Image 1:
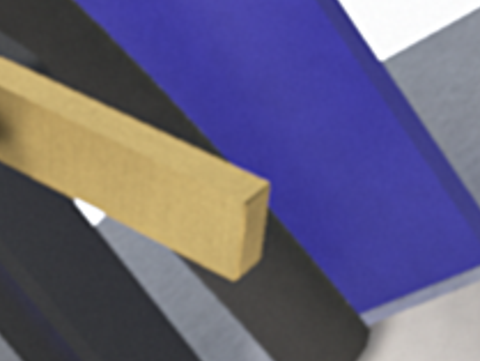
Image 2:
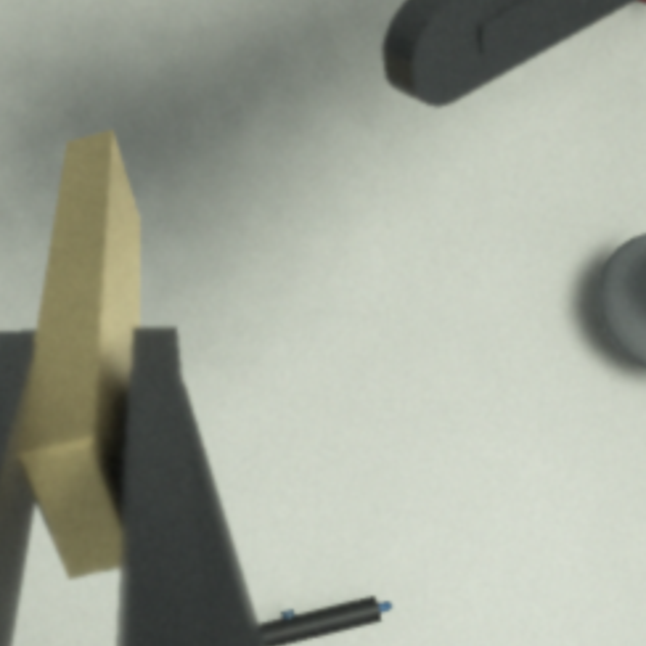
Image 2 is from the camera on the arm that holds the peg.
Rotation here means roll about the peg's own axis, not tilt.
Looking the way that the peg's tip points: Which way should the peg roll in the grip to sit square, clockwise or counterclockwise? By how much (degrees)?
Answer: 14° clockwise
